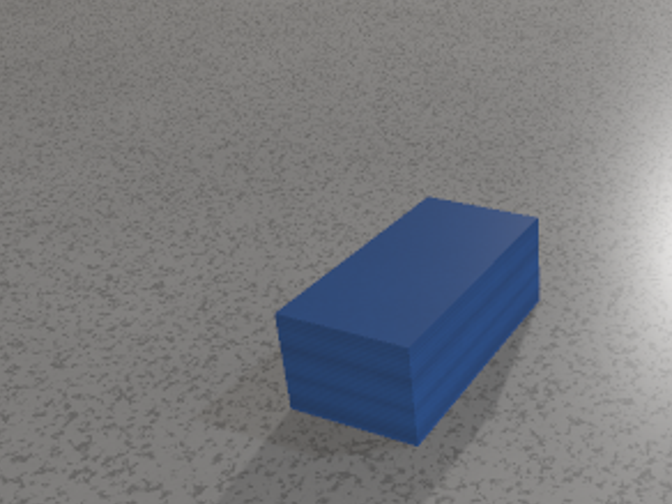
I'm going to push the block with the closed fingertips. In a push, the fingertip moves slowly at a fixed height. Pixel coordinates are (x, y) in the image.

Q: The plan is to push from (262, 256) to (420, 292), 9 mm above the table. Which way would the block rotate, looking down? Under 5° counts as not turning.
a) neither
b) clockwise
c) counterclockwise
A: b
